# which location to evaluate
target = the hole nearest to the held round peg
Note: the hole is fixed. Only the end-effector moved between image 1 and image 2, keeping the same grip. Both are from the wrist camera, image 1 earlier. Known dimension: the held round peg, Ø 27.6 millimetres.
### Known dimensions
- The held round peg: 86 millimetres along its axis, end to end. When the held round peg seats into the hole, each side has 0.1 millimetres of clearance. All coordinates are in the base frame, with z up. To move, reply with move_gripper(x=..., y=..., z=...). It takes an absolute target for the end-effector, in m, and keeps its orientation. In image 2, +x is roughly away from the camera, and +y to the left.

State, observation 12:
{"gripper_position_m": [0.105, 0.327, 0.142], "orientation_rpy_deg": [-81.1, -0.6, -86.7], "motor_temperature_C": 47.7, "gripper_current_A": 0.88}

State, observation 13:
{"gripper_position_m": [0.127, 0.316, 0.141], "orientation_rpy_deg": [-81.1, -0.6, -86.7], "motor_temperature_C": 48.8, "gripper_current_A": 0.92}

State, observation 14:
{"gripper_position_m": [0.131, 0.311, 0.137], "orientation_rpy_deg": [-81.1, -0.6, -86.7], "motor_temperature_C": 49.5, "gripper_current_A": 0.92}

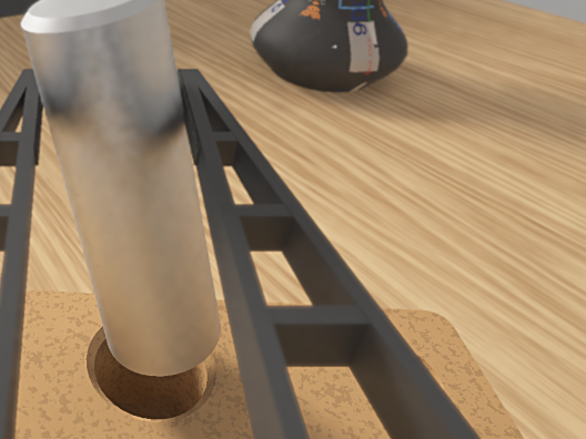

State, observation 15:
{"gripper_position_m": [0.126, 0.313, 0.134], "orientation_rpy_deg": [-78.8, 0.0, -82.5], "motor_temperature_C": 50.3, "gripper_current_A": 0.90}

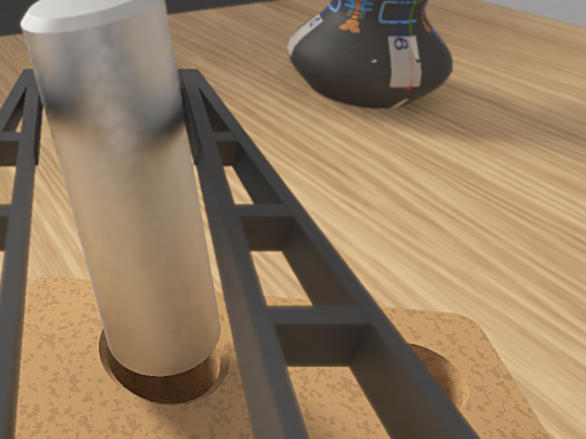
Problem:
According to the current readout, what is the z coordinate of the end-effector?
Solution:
0.134

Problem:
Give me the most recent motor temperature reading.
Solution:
50.3 C

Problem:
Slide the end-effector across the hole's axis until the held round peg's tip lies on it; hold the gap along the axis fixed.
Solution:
move_gripper(x=0.126, y=0.313, z=0.134)

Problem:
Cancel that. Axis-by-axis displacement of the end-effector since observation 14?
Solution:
[-0.005, 0.002, -0.003]
